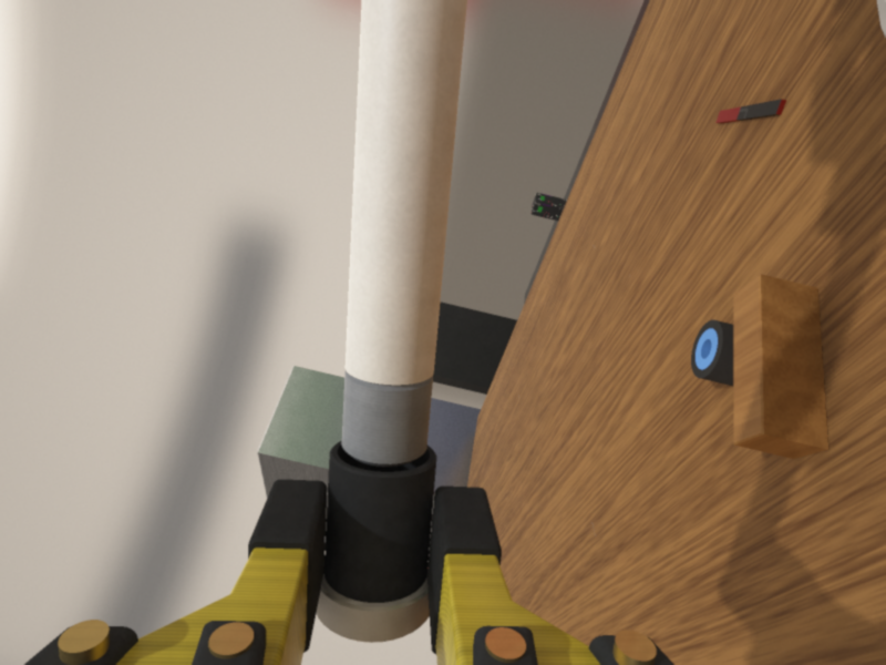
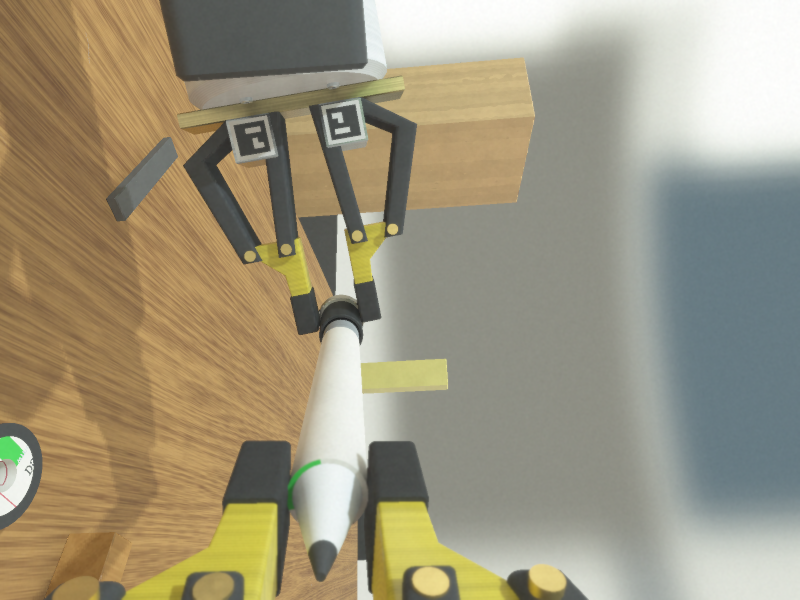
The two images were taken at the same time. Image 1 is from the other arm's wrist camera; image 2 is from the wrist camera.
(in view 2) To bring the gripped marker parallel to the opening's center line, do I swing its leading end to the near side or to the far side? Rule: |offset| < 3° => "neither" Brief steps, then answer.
If it were straight, the gripped marker would be seen about 18° from end-on
It's seen about 13° from end-on
Its rear end leans 18 - 13 = 5° to the near side, so its leading end points to the far side
=> Near side
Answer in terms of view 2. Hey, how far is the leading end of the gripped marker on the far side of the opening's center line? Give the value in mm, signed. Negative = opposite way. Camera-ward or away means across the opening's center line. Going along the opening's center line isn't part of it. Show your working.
View 2: leading end at [341, 336], opening at [341, 335]
View 1: leading end at [384, 447], opening at [383, 452]
Let g be the gap along the axis, d the offset away from view 2's camera, and s the offset to the right in view 2
s ≈ 0.0 mm
In view 2 it looks 0.3 mm out along the axis: 0.31 g + 0.95 d = 0.3
In view 1 it looks 0.7 mm out along the axis: 0.92 g + 0.38 d + 0.08 s = 0.7
Solving: g = 0.7 mm, d = 0.1 mm
=> +0.1
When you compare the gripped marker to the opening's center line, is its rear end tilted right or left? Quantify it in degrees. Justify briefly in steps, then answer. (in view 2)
Leading end at [341, 336]
50 mm back along its center line: [338, 371]
If it were straight, that would be at [341, 384]
The difference has a component of 3.1 px left
At about 3.07 px/mm, that's 3.1 / 3.07 = 1.0 mm
Its rear end leans asin(1.0 / 50) = 1° that way, so its leading end points right
=> Left, 1°
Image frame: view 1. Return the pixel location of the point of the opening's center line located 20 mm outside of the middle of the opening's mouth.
[391, 340]
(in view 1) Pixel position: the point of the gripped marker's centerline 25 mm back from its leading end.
[393, 309]
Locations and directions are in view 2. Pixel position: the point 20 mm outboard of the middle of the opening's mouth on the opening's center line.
[341, 351]
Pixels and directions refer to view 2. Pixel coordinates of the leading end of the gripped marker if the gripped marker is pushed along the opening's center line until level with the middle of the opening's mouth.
[341, 335]
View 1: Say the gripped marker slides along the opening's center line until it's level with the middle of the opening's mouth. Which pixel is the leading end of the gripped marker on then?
[384, 451]
